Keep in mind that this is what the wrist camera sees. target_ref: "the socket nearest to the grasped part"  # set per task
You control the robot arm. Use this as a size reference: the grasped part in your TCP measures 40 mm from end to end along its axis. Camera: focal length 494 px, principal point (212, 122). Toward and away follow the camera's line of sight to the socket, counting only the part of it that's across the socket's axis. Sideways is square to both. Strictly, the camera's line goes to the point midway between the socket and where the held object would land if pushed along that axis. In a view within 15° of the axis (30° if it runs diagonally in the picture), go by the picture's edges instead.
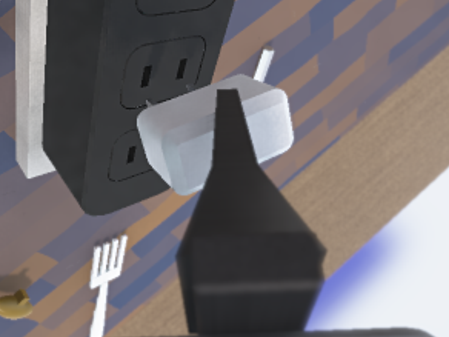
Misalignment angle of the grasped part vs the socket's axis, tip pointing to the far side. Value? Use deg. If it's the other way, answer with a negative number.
28
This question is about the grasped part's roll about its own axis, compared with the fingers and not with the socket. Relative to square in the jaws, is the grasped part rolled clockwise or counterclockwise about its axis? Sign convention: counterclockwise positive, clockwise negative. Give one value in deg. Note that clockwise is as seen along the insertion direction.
-3
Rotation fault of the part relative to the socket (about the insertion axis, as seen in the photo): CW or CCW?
CCW
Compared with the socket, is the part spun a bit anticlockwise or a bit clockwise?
anticlockwise
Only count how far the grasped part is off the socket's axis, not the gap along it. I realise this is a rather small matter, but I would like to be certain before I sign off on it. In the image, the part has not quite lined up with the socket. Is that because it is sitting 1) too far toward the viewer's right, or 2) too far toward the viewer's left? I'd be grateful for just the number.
2
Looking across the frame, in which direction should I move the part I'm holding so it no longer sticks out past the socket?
To the right.
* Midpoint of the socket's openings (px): (164, 72)
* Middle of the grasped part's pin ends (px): (170, 101)
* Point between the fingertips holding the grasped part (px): (226, 132)
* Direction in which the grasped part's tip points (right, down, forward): [-0.43, -0.28, 0.86]
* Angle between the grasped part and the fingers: 39 degrees
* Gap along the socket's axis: 9.2 mm
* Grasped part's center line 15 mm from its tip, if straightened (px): (201, 133)
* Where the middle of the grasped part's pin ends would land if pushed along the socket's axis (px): (153, 83)
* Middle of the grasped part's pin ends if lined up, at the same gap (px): (181, 90)
